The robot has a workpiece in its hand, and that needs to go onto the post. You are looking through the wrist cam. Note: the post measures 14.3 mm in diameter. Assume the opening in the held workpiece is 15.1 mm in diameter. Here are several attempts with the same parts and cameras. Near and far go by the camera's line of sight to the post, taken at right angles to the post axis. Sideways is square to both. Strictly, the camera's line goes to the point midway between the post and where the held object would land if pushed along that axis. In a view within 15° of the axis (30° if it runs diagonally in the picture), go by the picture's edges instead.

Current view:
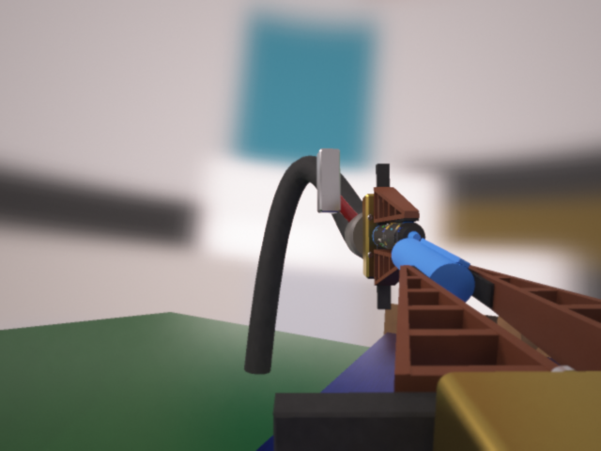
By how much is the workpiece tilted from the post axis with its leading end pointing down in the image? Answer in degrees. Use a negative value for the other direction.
-10

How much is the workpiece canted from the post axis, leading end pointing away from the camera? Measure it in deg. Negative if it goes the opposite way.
-4

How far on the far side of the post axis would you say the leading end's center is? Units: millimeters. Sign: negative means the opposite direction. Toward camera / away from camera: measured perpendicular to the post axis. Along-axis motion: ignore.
-5

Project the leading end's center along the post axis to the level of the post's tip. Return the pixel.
(405, 253)

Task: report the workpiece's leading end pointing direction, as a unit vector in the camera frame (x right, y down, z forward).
[0.00, -0.15, 0.99]

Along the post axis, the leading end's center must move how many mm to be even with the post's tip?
6 mm

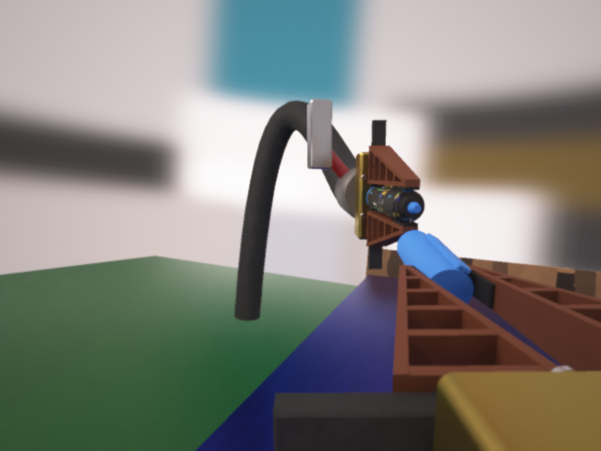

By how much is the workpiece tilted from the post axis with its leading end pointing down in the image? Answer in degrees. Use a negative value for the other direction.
-9

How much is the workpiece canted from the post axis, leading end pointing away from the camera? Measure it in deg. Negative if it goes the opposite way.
0

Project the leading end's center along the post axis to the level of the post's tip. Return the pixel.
(411, 244)

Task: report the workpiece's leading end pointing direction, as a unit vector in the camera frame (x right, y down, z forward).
[0.07, -0.28, 0.96]

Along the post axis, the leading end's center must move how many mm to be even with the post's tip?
4 mm

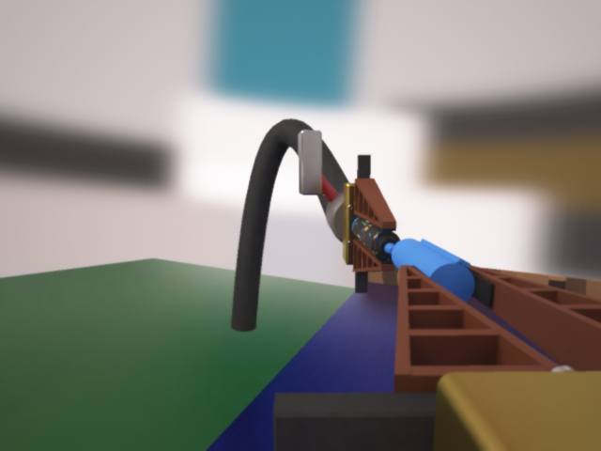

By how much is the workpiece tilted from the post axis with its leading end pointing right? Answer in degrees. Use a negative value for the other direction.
0

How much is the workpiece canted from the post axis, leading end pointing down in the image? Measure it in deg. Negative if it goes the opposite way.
0

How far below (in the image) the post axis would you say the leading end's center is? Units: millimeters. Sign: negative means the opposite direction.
-2

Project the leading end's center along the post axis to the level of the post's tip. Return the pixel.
(398, 247)

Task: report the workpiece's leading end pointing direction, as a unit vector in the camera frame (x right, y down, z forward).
[0.00, -0.15, 0.99]

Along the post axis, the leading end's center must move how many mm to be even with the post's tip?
18 mm

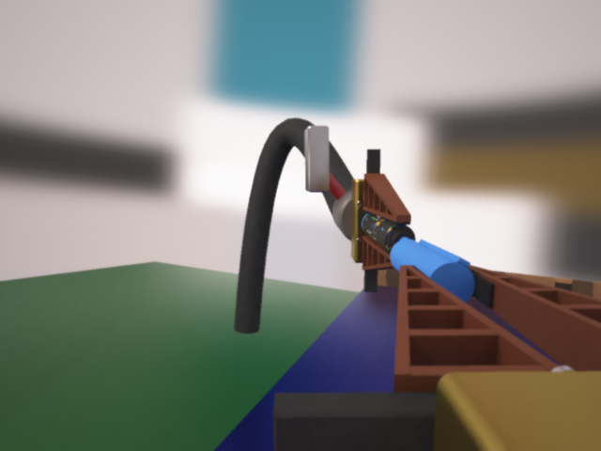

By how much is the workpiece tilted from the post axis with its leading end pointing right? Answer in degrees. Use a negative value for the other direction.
-1

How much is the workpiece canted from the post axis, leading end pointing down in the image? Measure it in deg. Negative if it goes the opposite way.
0

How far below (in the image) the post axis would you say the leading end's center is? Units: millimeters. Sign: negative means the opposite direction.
4

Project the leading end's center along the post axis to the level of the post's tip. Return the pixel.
(401, 251)

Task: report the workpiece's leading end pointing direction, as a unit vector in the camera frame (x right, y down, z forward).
[-0.02, -0.14, 0.99]

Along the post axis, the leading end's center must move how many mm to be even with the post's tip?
10 mm

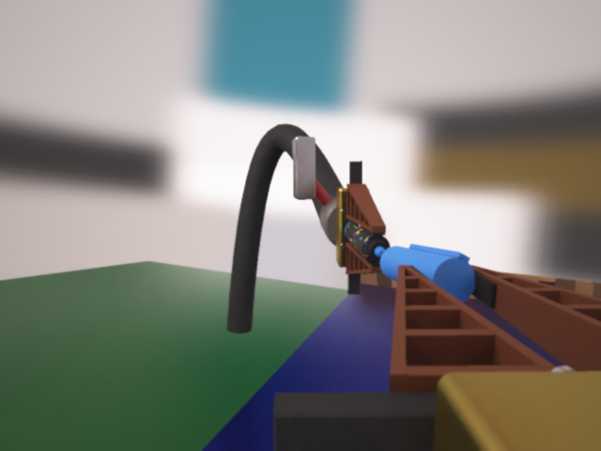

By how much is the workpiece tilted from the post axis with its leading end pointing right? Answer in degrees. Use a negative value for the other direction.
-8

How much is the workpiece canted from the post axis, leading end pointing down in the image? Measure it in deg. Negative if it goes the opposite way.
6

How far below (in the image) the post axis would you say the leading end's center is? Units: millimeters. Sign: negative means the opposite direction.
-2

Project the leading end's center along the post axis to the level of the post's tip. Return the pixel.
(382, 251)

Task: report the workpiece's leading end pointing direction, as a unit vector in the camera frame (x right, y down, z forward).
[-0.16, -0.03, 0.99]

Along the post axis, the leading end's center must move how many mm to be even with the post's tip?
29 mm

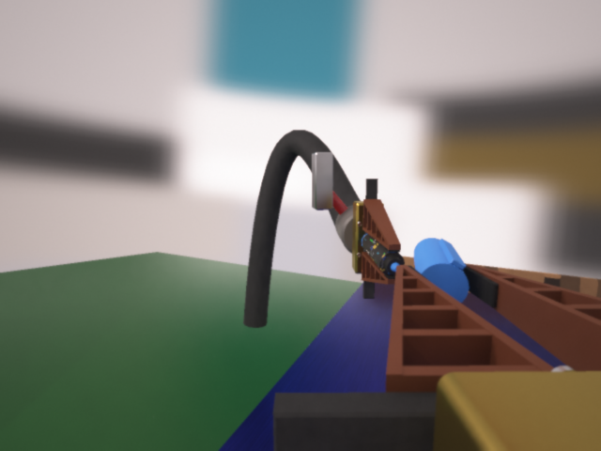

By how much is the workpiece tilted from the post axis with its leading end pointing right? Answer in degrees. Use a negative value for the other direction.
17

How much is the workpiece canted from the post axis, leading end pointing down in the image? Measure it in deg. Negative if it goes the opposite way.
0

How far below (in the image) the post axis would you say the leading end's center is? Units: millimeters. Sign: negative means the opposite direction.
-28

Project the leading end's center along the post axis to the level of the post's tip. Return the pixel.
(399, 233)

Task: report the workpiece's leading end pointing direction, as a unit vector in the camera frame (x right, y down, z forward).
[0.29, -0.16, 0.94]

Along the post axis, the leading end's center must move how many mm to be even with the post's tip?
59 mm

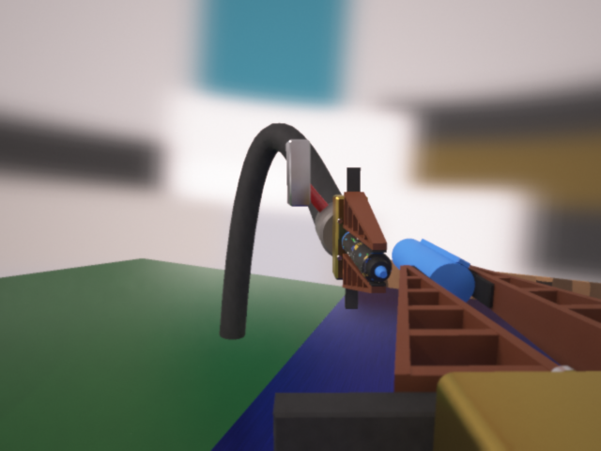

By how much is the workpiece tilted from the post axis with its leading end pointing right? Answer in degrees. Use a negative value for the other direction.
2

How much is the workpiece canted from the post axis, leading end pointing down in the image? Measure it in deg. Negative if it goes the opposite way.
0

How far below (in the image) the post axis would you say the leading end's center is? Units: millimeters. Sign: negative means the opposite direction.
-14

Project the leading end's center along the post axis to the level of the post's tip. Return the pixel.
(403, 251)

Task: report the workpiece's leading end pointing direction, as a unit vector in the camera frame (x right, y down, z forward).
[0.00, -0.15, 0.99]

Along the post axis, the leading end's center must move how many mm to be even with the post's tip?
8 mm

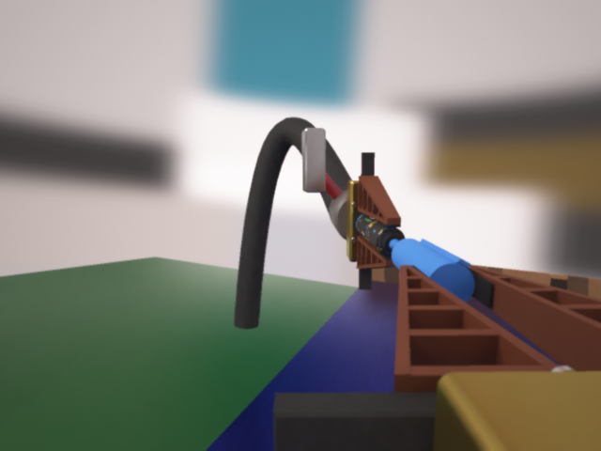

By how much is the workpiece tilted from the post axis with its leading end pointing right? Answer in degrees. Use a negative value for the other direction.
0

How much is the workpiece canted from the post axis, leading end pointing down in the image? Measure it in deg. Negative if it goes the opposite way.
0

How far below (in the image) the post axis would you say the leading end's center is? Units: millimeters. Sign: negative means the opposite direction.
0

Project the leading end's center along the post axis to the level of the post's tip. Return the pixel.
(397, 246)

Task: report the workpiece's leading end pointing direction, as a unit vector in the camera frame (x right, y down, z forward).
[0.00, -0.15, 0.99]

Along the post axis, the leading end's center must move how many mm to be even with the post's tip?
21 mm
